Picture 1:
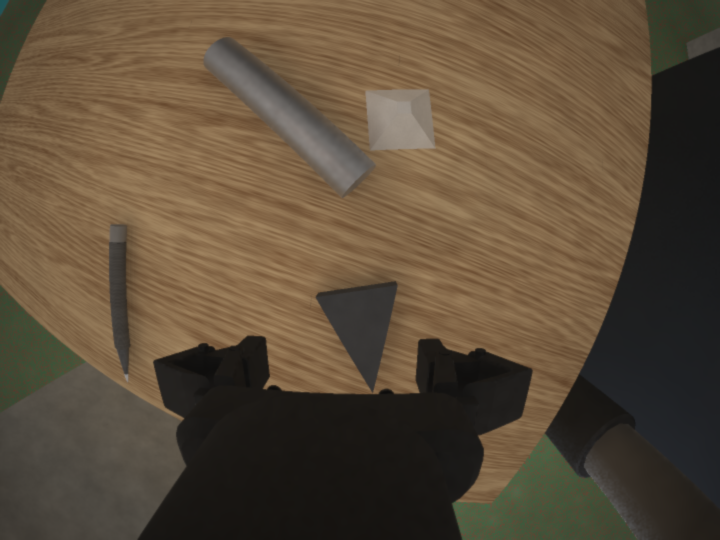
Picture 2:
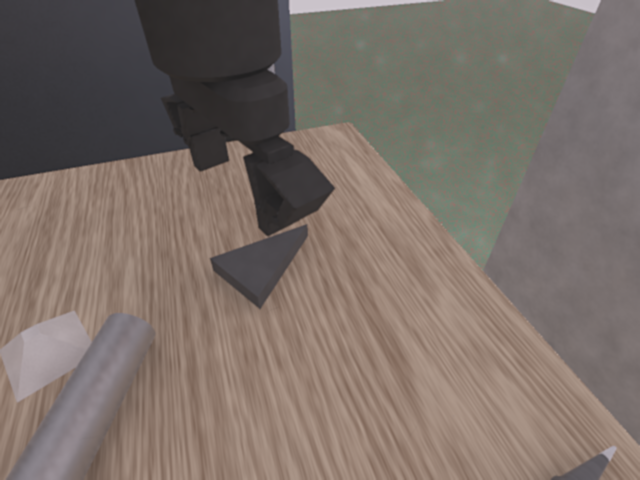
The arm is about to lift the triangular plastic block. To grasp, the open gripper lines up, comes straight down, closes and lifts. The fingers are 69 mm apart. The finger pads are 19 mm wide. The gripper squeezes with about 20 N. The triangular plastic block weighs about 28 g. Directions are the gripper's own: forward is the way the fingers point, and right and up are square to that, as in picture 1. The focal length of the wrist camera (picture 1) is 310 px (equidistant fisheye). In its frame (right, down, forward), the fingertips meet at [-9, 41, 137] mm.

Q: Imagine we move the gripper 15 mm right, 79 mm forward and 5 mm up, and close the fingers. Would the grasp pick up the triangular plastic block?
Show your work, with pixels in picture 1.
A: Open fingertips: [321, 305] and [420, 305]
Their height above the table: 6 mm
Way in: a finger hits the triangular plastic block at [319, 304].
Answer: No
